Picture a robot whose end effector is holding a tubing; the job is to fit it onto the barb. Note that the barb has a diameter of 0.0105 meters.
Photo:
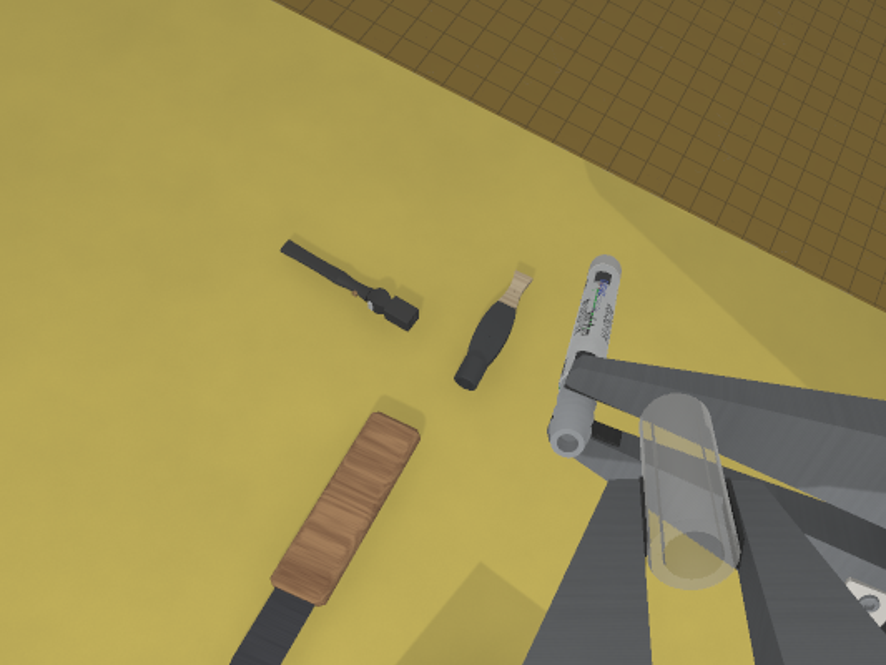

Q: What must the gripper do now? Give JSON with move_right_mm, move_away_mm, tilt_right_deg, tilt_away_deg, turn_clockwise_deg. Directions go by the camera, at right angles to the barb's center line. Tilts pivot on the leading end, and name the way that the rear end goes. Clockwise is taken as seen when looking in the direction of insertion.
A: {"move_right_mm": -24.4, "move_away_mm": 10.4, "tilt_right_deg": -4, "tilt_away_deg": 2, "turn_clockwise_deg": 0}
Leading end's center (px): (674, 424)
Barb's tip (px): (567, 443)
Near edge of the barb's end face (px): (568, 428)
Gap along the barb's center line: 3.1 mm
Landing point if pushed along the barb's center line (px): (674, 417)
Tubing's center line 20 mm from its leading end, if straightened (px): (674, 475)
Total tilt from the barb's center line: 4°
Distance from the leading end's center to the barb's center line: 26.6 mm
